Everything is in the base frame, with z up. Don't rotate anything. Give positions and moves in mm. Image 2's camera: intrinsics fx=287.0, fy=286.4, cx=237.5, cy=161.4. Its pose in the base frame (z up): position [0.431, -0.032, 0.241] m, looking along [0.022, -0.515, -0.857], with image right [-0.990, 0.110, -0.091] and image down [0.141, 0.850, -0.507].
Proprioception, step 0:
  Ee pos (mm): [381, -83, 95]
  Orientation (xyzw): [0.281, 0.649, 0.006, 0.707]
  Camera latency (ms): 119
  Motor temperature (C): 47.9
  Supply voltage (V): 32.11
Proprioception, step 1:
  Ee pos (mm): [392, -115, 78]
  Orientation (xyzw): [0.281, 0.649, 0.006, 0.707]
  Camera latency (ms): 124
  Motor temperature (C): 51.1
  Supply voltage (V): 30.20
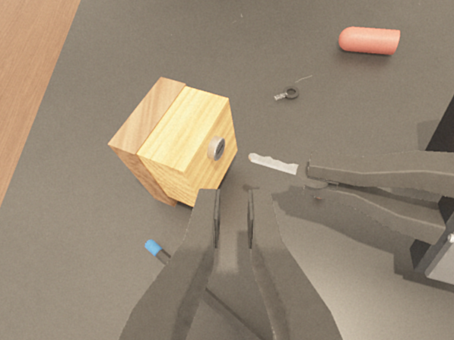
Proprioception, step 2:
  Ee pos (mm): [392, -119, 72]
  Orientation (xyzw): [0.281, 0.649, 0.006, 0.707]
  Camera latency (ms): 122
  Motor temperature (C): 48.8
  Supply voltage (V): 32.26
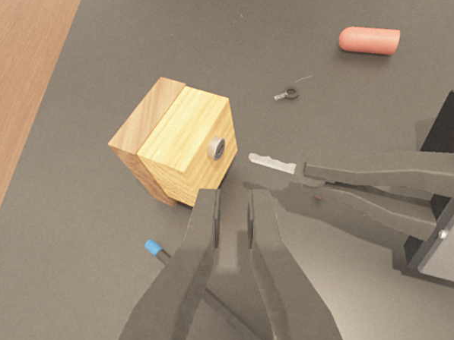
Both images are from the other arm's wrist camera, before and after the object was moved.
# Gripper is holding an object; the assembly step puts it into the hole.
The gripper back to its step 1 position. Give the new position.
[392, -115, 78]

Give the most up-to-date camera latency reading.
122 ms
